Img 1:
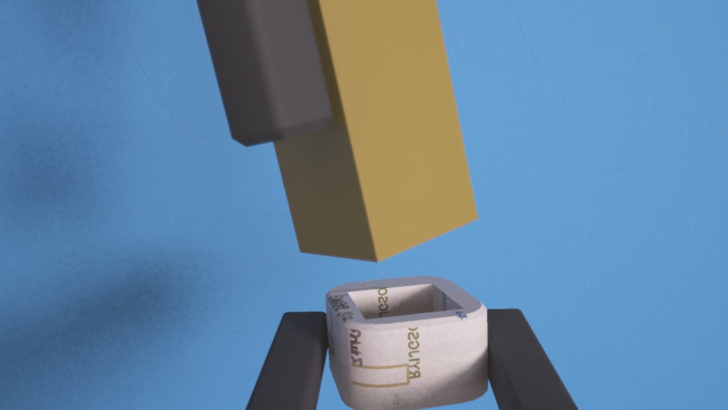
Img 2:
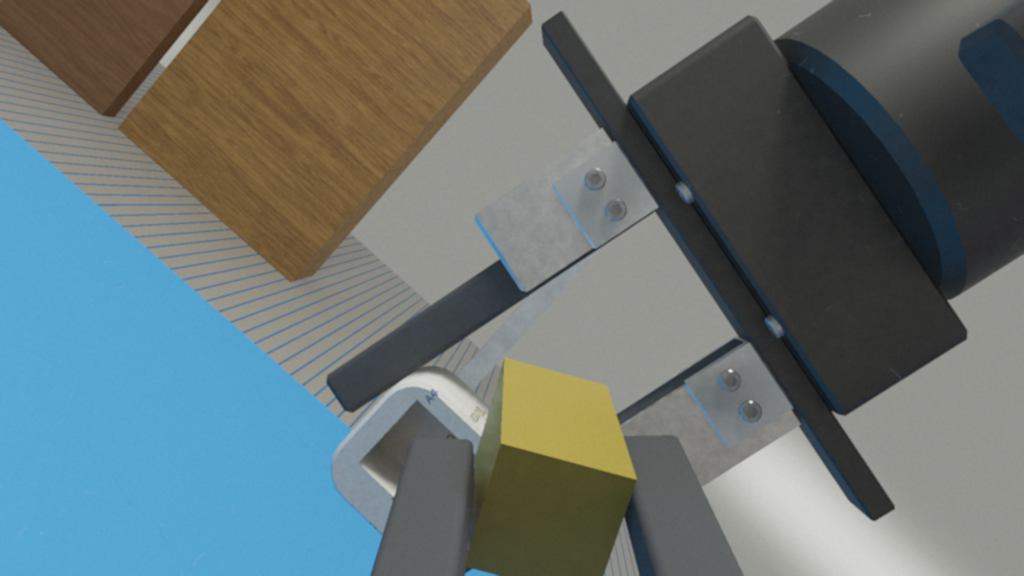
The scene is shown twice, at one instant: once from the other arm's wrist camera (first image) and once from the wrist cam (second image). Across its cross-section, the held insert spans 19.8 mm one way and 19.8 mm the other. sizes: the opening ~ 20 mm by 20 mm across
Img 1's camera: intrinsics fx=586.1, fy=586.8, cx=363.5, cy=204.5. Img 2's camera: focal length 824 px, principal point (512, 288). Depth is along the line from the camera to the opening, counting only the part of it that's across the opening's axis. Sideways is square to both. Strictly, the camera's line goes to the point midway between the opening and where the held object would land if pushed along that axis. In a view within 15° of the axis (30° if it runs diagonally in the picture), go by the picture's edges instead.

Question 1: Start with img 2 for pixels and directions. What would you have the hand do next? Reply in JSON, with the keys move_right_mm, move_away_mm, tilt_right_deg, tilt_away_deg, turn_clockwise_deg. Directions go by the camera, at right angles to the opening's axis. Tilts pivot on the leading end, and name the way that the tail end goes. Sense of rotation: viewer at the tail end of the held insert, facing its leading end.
{"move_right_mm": -16.2, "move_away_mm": 28.2, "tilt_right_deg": -10, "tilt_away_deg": -2, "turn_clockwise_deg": 26}

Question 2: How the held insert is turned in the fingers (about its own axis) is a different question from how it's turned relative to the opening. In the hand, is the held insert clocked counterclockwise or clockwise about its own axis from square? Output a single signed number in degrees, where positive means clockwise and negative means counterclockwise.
+17
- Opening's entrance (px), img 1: (402, 299)
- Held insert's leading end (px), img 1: (386, 236)
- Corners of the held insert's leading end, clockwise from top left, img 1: (300, 252), (393, 216), (478, 219), (377, 262)
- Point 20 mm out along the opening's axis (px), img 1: (398, 206)
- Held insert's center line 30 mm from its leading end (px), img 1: (343, 38)
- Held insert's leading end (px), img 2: (540, 419)
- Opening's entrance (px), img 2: (420, 462)
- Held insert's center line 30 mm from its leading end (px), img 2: (546, 494)
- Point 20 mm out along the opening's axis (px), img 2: (395, 495)
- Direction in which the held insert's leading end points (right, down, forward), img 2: [0.00, -0.22, 0.97]
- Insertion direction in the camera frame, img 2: [0.14, -0.11, 0.98]
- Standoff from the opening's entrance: 19.9 mm
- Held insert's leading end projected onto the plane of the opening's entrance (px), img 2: (550, 394)
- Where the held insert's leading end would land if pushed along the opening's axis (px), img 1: (392, 360)

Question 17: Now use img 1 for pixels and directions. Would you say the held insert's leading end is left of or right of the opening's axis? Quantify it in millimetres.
Left, 2.2 mm

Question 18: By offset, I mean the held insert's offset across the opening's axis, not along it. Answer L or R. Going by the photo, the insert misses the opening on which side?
L
